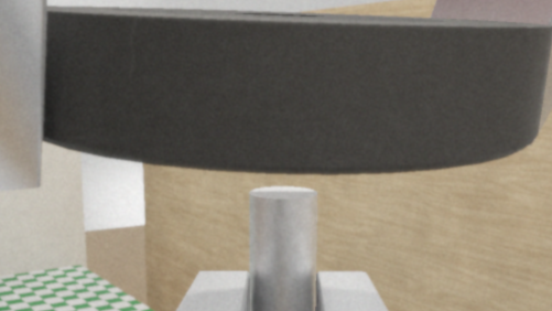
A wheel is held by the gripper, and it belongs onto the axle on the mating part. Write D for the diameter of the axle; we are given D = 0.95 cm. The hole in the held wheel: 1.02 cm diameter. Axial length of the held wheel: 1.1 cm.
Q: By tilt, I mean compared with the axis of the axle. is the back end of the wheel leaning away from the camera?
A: no
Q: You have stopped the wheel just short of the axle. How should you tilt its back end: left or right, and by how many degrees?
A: Left, 2°
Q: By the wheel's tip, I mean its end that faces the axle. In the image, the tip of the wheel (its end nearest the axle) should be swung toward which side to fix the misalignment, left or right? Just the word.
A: right
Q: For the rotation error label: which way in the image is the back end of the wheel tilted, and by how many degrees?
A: Right, 2°
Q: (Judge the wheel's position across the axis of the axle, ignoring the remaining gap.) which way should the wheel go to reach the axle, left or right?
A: right
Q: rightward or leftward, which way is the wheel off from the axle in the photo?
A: leftward
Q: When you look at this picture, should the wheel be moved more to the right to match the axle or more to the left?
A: right
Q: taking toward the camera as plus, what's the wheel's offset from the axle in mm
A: +15 mm
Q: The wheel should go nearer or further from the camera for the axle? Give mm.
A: Further, 15 mm.
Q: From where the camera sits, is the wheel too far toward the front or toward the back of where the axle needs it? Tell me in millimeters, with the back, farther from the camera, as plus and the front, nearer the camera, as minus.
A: -15 mm
